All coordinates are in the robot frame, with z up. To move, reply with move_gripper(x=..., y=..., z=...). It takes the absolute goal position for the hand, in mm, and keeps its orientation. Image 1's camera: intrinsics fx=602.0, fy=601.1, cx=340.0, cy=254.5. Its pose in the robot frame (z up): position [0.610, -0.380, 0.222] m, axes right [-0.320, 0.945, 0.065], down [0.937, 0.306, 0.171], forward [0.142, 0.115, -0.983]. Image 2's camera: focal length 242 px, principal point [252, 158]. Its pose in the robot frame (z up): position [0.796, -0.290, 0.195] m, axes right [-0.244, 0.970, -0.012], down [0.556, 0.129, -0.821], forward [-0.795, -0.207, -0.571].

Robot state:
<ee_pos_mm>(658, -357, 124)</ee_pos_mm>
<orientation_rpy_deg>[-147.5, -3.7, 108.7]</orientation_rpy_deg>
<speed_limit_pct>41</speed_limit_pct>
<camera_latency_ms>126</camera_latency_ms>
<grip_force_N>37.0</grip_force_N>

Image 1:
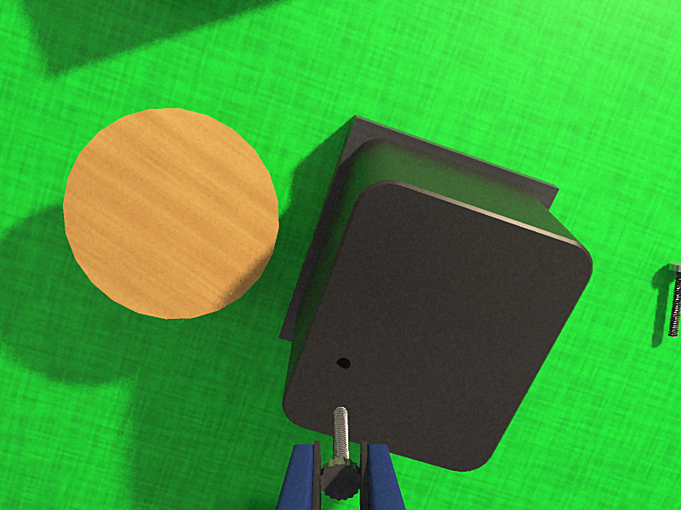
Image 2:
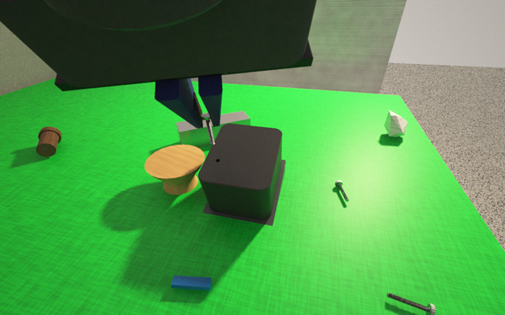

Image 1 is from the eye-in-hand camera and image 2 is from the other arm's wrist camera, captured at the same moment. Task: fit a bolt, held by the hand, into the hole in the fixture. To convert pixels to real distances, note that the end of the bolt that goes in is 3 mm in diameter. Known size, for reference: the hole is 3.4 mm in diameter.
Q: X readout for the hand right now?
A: 658

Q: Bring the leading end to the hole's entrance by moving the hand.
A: move_gripper(x=654, y=-357, z=106)

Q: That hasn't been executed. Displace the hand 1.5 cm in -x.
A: move_gripper(x=643, y=-357, z=124)

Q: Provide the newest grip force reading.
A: 37.0 N
